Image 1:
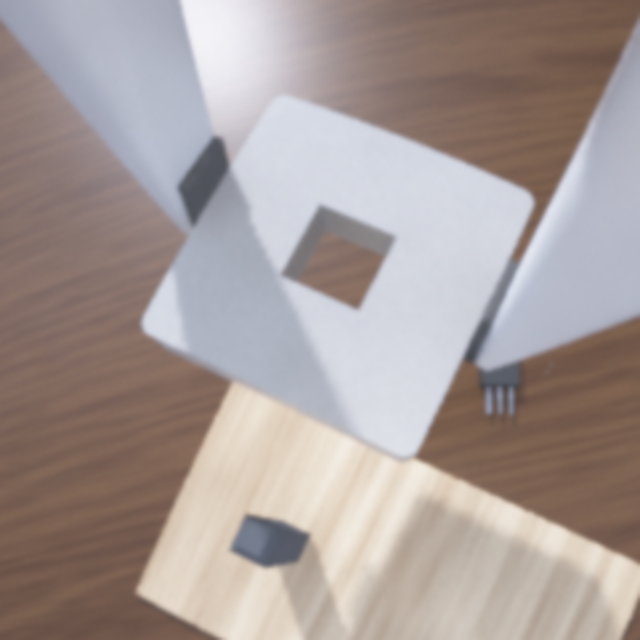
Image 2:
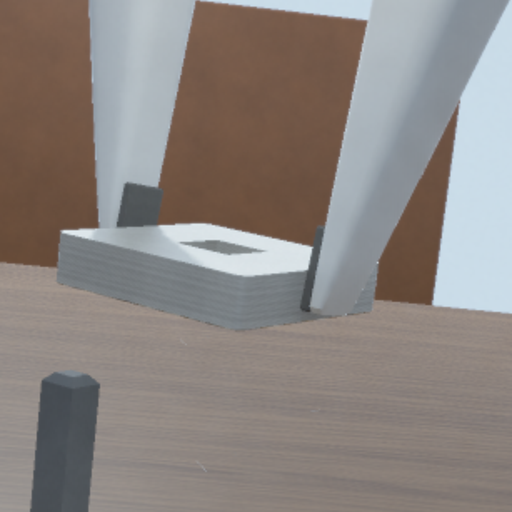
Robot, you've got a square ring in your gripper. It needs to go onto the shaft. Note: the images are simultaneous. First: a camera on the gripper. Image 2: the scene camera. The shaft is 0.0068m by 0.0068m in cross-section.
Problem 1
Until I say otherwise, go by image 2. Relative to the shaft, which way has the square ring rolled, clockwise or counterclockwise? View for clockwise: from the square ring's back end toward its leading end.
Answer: clockwise

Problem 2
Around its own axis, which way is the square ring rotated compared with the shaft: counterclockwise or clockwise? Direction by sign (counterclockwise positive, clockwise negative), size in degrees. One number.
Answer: -2

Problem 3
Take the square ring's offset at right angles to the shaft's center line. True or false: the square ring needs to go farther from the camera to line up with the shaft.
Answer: False

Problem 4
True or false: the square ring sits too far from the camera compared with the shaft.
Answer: True

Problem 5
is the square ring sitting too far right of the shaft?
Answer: yes

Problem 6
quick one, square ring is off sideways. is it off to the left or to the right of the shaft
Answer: to the right

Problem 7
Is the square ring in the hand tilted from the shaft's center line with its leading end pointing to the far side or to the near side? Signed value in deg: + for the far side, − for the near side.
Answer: 1

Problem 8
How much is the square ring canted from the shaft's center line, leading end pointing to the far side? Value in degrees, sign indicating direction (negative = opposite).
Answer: 1
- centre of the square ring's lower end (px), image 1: [343, 278]
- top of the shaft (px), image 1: [253, 541]
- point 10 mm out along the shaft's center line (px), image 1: [239, 540]
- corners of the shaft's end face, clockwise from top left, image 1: [247, 524], [268, 535], [258, 557], [237, 546]
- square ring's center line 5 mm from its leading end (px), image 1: [340, 267]
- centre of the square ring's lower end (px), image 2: [216, 297]
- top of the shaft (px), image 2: [71, 373]
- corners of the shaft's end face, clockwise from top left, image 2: [54, 372], [70, 369], [88, 374], [72, 376]
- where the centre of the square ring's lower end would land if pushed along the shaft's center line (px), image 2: [211, 346]
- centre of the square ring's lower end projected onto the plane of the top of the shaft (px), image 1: [347, 299]
